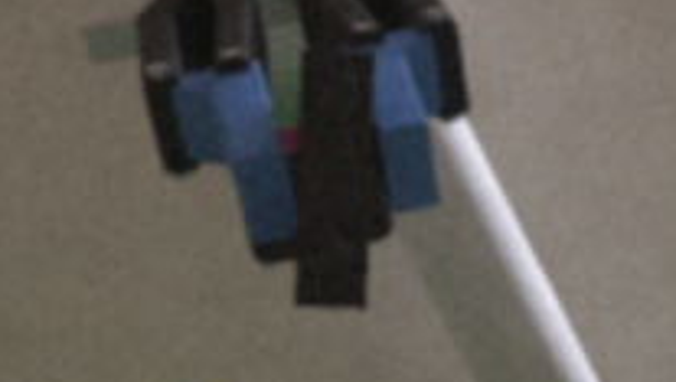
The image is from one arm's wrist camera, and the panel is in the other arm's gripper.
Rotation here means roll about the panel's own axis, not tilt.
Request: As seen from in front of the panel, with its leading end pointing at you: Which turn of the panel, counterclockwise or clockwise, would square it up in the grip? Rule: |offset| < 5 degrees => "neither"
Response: Counterclockwise
